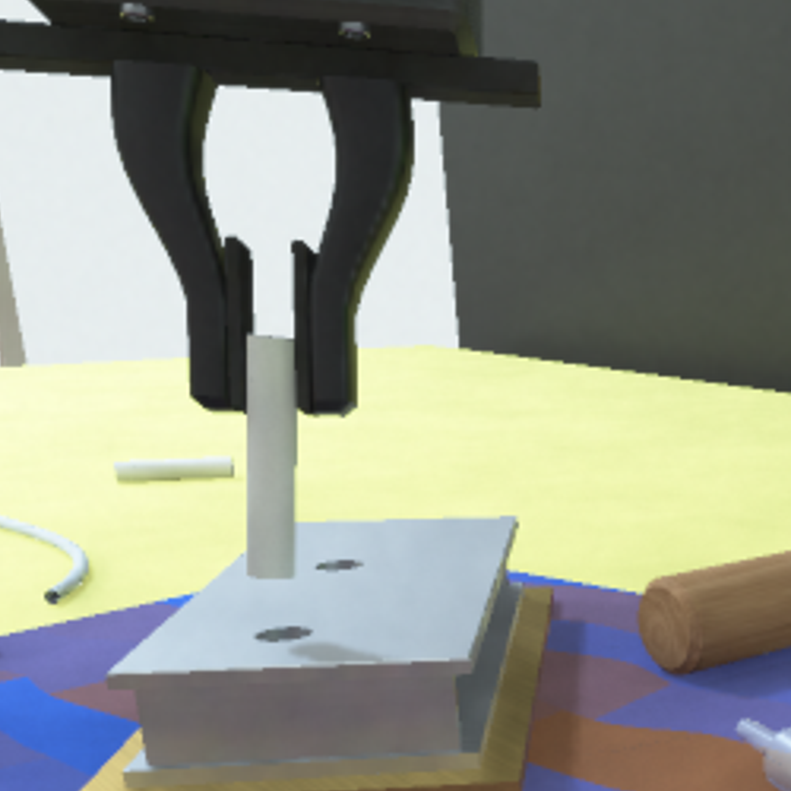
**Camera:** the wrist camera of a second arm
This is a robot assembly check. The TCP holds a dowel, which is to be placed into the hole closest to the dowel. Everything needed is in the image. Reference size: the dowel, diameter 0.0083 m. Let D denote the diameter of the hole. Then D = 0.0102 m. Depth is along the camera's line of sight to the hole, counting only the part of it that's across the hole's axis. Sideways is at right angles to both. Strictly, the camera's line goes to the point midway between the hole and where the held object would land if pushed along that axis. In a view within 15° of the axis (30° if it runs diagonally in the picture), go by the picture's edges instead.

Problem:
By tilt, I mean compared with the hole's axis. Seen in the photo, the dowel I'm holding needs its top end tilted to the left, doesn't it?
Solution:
Yes
